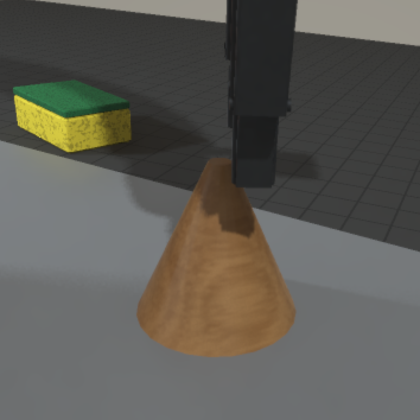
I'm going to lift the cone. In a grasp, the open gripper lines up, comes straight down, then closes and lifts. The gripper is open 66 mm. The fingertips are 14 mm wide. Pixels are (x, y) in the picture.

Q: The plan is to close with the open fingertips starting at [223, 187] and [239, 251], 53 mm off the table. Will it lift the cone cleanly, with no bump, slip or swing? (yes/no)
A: yes
